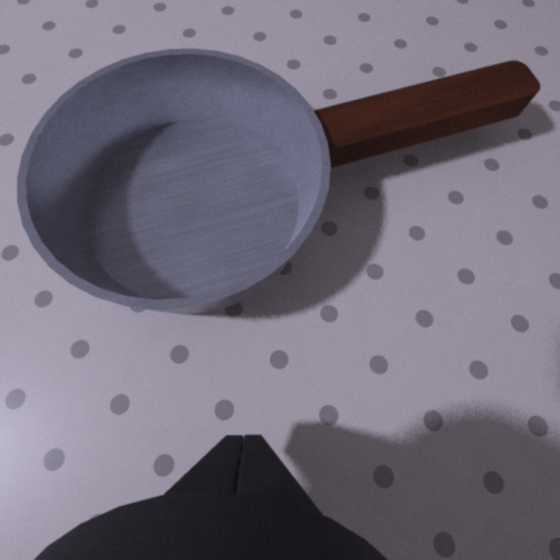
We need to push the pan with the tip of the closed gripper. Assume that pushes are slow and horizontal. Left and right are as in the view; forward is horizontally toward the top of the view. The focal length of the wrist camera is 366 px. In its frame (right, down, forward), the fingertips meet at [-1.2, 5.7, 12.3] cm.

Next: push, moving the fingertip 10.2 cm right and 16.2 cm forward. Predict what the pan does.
It slides, and turns counterclockwise by about 10° (seen from above).

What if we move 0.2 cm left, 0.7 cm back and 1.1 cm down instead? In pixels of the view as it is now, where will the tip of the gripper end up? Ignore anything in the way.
[238, 467]

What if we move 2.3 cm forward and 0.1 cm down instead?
[246, 379]

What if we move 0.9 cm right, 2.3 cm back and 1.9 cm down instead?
[269, 513]

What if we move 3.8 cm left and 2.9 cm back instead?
[118, 552]
